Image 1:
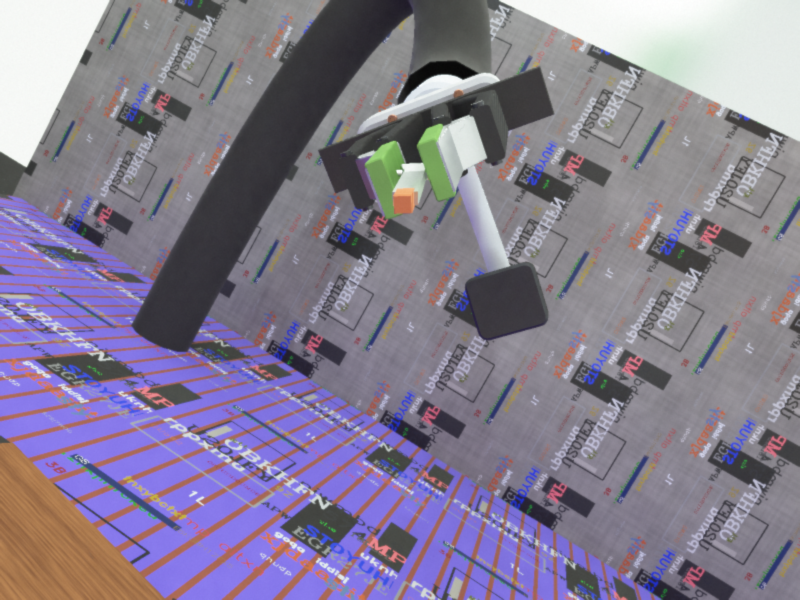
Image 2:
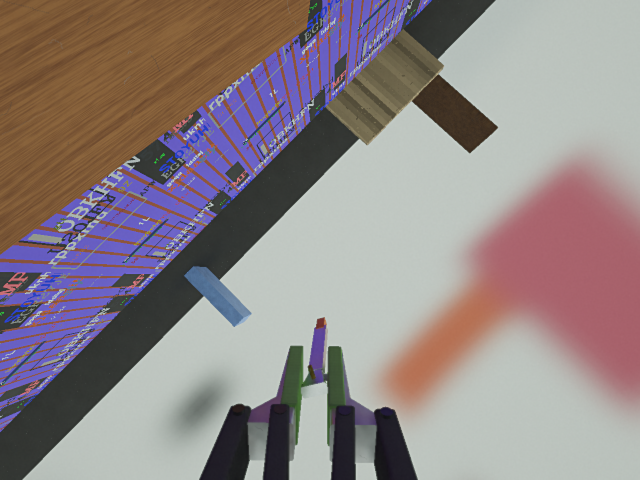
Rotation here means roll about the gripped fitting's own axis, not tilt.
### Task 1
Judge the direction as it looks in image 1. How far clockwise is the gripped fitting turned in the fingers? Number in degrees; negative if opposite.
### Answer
17

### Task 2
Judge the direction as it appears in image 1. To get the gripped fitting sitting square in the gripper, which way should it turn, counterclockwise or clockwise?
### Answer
Counterclockwise

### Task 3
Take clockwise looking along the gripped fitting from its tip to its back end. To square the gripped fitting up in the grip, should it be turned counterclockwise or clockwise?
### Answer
Counterclockwise

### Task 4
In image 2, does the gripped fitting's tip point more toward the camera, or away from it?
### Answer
Away

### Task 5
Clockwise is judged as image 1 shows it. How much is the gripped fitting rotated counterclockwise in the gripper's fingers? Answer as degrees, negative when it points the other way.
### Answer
-17
